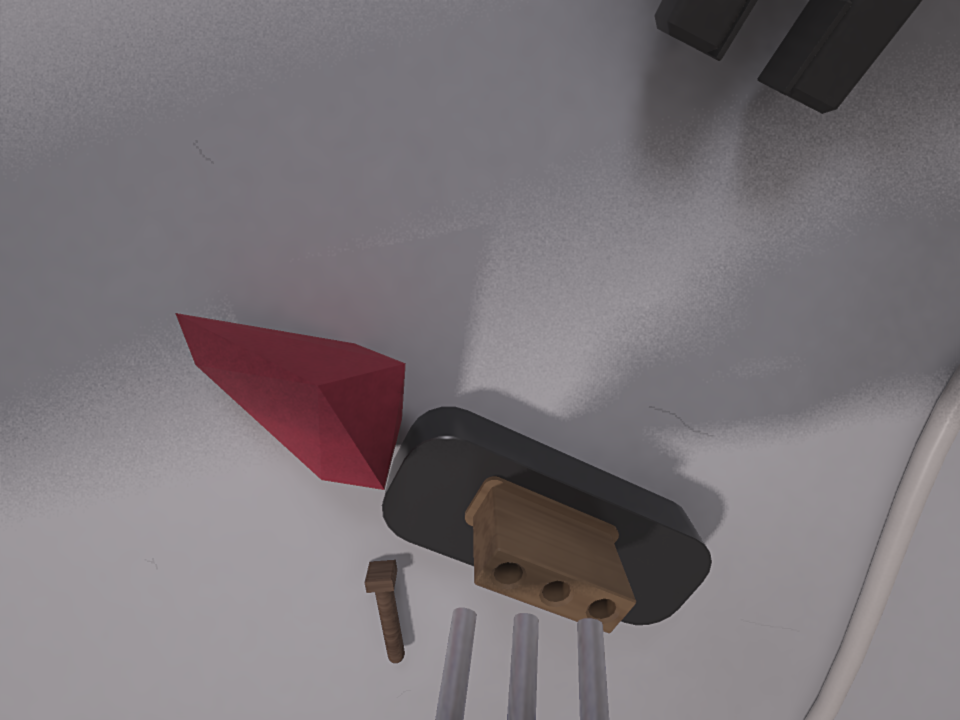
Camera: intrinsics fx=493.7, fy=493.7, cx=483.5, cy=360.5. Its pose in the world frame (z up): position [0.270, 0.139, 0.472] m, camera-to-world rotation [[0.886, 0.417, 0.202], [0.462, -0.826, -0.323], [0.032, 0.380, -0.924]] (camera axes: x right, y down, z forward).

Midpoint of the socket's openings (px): [556, 594]
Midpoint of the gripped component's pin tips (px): [526, 618]
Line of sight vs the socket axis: 48°
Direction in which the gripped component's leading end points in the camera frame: [0.12, -0.62, 0.78]
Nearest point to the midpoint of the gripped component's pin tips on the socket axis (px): [566, 639]
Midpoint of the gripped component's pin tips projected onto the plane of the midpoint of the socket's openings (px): [520, 574]

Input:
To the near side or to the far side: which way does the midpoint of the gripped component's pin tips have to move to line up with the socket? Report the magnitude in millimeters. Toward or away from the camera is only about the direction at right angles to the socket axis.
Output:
Far side, 7.1 mm

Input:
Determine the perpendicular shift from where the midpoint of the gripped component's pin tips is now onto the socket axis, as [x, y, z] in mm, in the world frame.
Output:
[9.9, -1.4, 0.0]

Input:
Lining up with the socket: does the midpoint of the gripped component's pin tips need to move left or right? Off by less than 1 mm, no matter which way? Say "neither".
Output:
Right

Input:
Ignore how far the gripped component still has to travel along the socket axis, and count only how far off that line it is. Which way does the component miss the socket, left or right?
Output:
left

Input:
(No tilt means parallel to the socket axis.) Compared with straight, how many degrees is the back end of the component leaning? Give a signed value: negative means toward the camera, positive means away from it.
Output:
+14°

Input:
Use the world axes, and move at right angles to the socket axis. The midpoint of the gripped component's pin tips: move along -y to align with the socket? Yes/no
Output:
Yes

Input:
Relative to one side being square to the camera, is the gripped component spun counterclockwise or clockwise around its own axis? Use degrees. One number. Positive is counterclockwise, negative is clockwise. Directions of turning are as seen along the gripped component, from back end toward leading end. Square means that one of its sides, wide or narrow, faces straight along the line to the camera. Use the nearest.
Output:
2

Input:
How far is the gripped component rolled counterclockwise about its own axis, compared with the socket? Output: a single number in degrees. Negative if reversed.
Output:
31

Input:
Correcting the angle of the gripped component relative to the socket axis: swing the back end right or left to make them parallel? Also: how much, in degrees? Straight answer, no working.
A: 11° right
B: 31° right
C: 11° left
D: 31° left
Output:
A

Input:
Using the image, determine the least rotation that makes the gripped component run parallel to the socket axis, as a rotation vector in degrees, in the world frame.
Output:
[-18, 0, 0]
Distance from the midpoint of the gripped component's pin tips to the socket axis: 10.0 mm
